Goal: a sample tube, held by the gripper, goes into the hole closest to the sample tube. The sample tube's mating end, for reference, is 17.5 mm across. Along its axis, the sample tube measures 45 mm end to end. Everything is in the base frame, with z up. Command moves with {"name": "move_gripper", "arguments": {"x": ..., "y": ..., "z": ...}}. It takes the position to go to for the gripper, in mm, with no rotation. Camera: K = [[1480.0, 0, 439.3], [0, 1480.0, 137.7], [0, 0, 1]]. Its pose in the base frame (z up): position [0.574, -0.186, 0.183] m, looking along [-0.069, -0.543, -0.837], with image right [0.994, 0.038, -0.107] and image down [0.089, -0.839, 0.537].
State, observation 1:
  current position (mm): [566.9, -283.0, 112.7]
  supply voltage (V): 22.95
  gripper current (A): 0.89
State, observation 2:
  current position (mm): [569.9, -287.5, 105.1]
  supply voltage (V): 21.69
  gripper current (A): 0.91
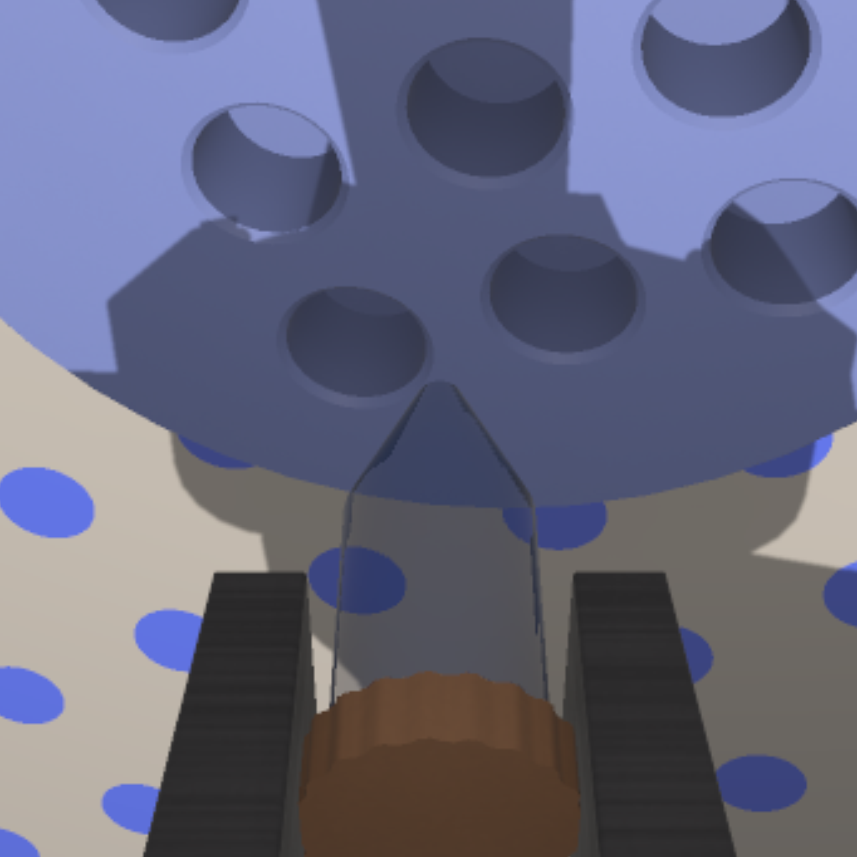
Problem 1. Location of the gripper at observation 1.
[566.9, -283.0, 112.7]
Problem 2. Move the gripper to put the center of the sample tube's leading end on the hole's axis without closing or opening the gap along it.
{"name": "move_gripper", "arguments": {"x": 570.2, "y": -285.7, "z": 105.1}}
